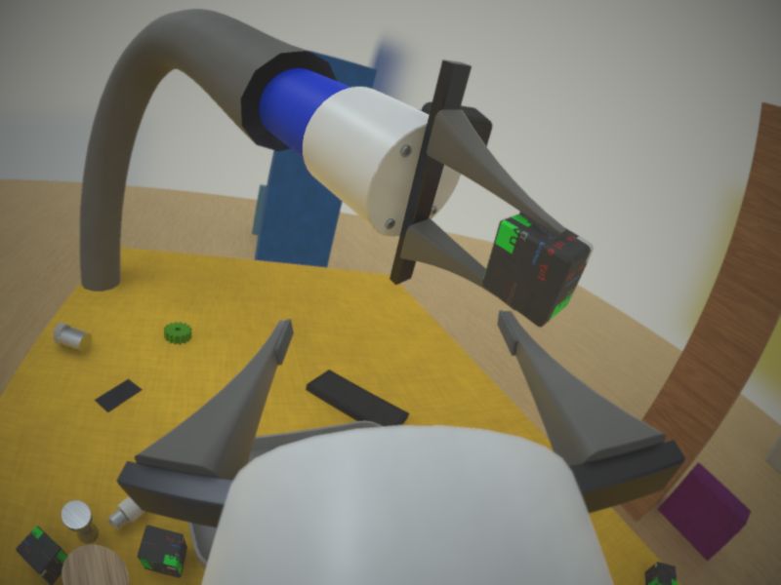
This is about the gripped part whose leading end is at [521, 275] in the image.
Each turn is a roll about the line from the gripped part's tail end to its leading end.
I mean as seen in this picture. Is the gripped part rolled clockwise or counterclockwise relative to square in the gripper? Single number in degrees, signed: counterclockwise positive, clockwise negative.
7
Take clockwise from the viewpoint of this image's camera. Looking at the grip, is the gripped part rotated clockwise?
No
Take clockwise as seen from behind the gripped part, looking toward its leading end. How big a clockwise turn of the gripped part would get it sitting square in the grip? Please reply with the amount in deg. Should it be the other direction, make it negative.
-7
